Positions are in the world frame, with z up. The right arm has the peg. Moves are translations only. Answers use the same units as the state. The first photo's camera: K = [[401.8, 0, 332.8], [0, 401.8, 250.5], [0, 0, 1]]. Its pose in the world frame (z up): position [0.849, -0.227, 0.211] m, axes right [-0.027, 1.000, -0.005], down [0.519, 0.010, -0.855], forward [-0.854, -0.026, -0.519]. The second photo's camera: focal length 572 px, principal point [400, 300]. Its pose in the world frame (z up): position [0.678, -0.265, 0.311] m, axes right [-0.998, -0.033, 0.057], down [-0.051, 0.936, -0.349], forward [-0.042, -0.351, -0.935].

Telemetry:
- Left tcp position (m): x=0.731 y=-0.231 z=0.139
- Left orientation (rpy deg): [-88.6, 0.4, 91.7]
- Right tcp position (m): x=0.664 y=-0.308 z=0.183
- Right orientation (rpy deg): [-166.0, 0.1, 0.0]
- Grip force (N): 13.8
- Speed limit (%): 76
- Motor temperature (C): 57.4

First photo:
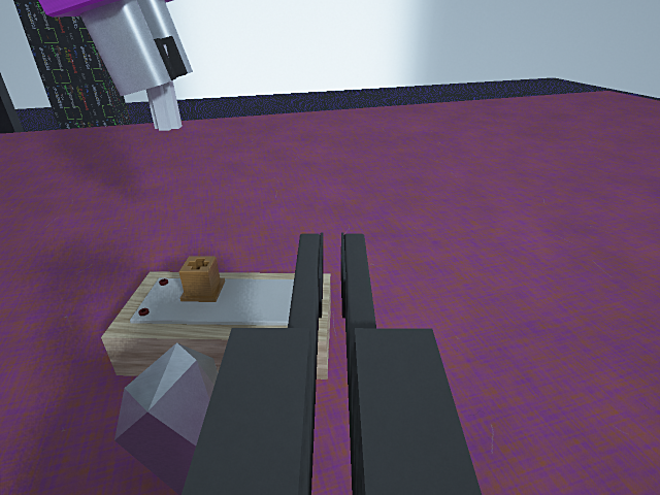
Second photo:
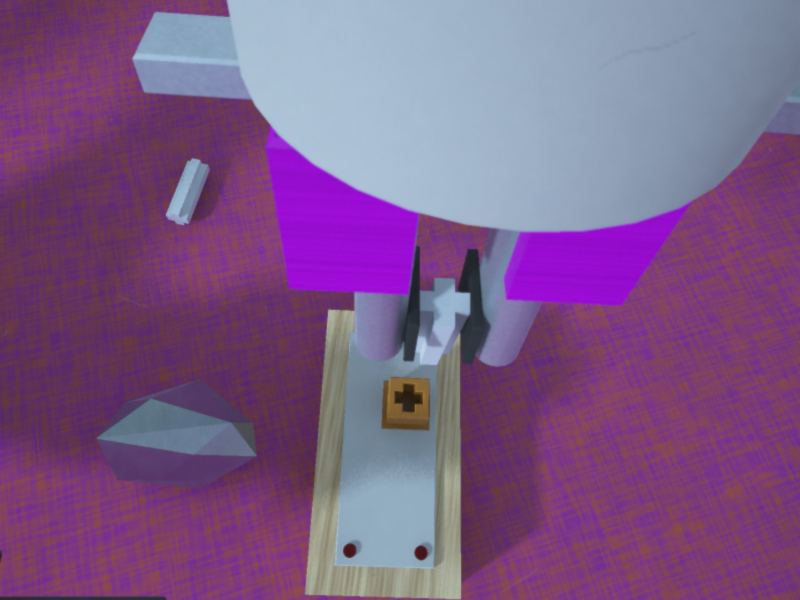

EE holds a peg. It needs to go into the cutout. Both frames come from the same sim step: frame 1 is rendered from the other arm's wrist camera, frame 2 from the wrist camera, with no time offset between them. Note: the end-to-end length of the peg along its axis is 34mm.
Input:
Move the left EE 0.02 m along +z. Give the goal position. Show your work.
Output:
Now at x=0.731 y=-0.231 z=0.139
Move by x=0.000 y=0.000 z=0.020
x: 0.731 + 0.000 = 0.731
y: -0.231 + 0.000 = -0.231
z: 0.139 + 0.020 = 0.159
Answer: x=0.731 y=-0.231 z=0.159
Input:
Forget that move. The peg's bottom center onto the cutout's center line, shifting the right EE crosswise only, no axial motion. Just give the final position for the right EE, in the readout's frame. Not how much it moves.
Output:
x=0.664 y=-0.308 z=0.183
